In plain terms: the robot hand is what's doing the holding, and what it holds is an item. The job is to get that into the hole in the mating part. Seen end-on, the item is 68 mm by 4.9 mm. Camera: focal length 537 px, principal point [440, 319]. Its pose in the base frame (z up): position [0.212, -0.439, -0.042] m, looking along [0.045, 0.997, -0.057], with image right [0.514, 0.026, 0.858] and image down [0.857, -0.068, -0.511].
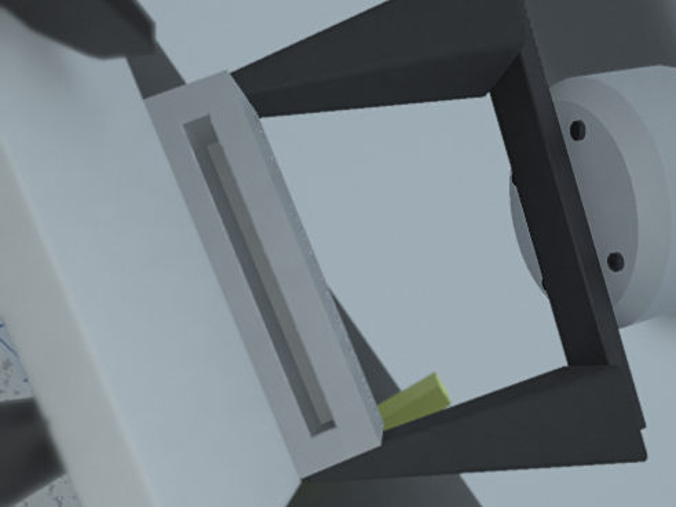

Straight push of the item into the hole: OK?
Yes. It's lined up and straight, so slide it straight in.

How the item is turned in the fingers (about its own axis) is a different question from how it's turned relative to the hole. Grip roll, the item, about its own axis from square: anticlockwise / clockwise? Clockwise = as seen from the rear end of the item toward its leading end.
anticlockwise

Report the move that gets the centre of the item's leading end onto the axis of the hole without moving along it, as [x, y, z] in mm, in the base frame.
[-0.3, 0.0, 0.0]

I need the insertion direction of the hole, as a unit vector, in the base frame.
[0.01, 0.99, -0.12]

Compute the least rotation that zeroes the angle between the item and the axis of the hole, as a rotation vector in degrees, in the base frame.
[0, 0, 0]

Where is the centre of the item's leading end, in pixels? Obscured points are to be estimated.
[188, 257]

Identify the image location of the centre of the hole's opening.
[259, 276]

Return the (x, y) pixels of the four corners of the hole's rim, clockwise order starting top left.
[181, 123], [207, 114], [335, 427], [310, 437]

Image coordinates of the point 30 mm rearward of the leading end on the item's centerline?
[37, 212]

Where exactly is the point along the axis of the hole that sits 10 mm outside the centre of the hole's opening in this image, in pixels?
[245, 272]

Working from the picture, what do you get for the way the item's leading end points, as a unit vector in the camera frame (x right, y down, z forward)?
[-0.07, 0.00, 1.00]

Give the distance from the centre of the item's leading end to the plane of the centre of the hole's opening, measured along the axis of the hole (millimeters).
37 mm

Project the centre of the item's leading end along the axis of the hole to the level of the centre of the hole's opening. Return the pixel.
[259, 278]

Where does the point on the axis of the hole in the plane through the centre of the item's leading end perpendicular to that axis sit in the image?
[187, 255]

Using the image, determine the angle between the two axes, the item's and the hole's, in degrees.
0°
